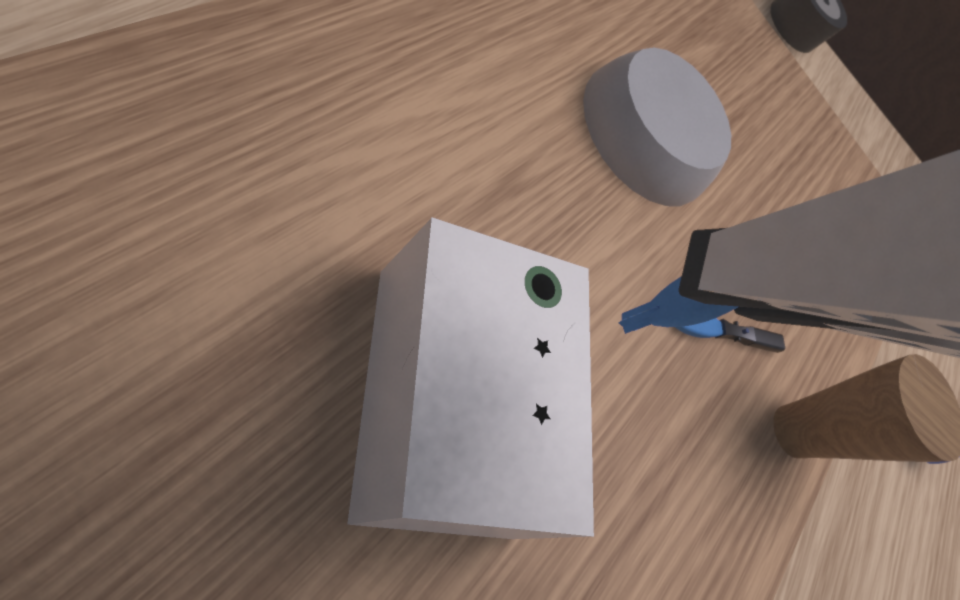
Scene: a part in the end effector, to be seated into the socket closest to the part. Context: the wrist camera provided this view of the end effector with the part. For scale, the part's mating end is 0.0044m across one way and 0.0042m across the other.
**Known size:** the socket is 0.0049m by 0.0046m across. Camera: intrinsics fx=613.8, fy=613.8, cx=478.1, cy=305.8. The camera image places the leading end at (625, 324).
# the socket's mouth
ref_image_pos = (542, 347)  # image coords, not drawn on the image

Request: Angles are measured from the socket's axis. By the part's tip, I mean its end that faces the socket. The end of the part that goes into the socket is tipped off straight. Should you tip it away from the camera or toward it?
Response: away

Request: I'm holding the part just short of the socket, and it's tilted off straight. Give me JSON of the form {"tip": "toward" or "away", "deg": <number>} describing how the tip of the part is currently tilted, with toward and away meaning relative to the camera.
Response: {"tip": "toward", "deg": 4}
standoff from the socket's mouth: 24.3 mm

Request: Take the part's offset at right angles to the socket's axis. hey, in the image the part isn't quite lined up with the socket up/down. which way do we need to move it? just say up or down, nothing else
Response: up

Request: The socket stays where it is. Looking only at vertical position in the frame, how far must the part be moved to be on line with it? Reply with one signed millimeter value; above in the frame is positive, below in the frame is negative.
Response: +2.9 mm
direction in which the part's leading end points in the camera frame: [-0.55, 0.31, 0.78]
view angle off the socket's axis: 39 degrees

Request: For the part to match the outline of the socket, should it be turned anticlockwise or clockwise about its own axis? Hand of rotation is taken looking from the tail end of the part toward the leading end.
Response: anticlockwise
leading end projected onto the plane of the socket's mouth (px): (555, 355)

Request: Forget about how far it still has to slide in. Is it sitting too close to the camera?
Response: No

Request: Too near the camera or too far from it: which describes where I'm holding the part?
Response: Too far from it.
